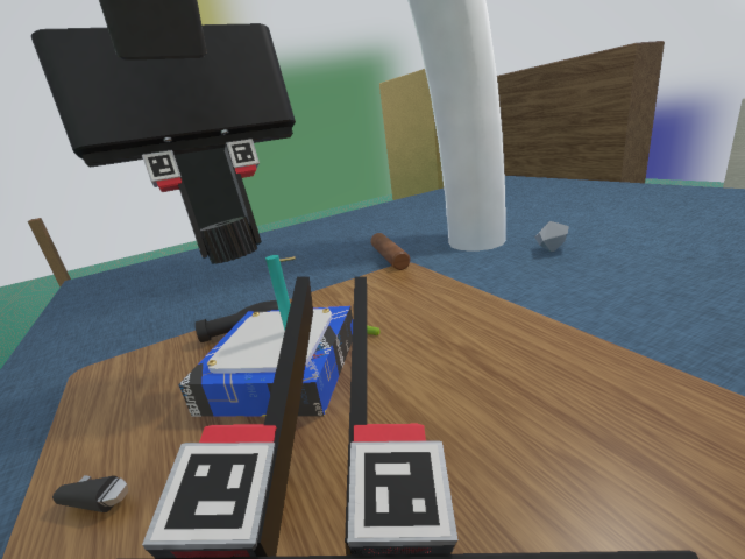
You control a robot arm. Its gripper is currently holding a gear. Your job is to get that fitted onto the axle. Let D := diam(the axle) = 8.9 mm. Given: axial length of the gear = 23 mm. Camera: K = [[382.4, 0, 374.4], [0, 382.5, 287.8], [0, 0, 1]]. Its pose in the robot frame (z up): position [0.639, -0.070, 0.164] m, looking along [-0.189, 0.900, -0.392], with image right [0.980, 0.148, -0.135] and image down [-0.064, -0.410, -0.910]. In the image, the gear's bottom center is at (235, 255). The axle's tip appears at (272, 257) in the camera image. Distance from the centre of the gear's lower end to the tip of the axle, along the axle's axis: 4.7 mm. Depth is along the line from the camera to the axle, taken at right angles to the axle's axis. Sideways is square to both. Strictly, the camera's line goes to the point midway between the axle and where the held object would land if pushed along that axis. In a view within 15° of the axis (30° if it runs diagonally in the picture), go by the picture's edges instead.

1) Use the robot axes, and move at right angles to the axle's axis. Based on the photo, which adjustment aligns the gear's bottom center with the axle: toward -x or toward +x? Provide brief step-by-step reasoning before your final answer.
Move to the right ≈ 23.3 mm, along [0.87, 0.49, 0.00]
Move away from the viewer ≈ -8.2 mm, along [-0.49, 0.87, 0.00]
x: 23.3 × 0.87 + -8.2 × -0.49 = 24.3 mm
=> +x
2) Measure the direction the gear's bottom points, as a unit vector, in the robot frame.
[0.12, -0.03, -0.99]
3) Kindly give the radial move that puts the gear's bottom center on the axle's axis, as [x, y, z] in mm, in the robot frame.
[24.4, 4.2, 0.0]
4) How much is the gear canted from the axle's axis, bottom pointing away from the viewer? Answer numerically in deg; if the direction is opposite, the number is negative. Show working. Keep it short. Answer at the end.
If it were straight, the gear would be seen about 76° from end-on
It's seen about 81° from end-on
Its back end leans 81 - 76 = 5° away from the viewer, so its bottom points toward the viewer
=> -5
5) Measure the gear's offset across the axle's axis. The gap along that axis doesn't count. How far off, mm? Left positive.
23.3 mm
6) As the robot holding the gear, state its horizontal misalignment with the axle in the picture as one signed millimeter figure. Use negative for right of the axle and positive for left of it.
+23.3 mm
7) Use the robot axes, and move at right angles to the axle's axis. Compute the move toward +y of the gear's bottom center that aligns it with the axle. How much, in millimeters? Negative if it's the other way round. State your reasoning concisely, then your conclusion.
Move to the right ≈ 23.3 mm, along [0.87, 0.49, 0.00]
Move away from the viewer ≈ -8.2 mm, along [-0.49, 0.87, 0.00]
y: 23.3 × 0.49 + -8.2 × 0.87 = 4.3 mm
=> 4.3
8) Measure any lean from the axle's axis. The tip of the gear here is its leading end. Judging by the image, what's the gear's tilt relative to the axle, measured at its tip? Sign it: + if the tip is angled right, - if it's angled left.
5°
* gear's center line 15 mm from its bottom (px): (226, 234)
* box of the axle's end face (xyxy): [265, 255, 278, 259]
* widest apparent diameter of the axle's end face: 13 px
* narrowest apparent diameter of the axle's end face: 3 px
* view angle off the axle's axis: 74°
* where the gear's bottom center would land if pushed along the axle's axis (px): (236, 262)
